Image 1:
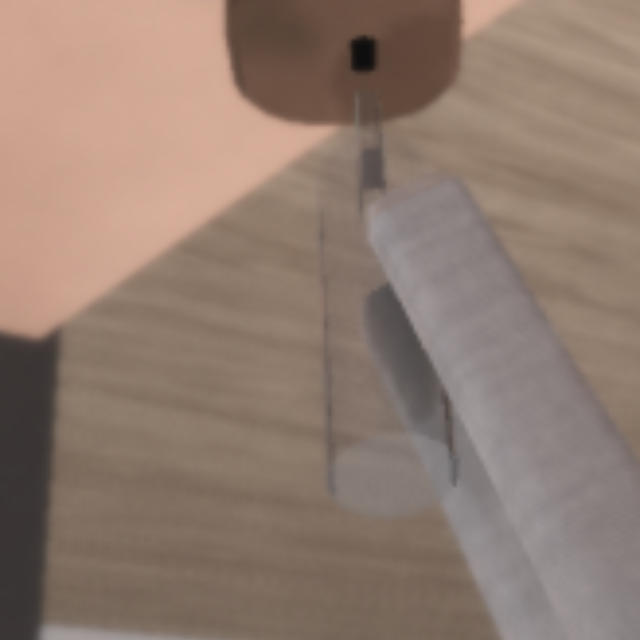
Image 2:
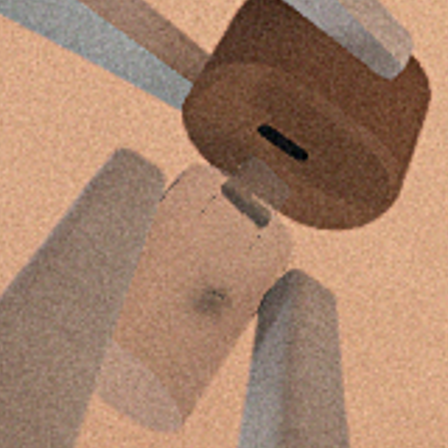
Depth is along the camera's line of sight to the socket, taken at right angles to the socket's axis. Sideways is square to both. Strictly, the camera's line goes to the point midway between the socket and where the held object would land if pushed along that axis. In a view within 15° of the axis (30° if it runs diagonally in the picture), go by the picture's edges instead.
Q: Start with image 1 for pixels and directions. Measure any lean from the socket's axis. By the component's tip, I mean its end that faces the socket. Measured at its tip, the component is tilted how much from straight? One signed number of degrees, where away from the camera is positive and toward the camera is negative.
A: +9°
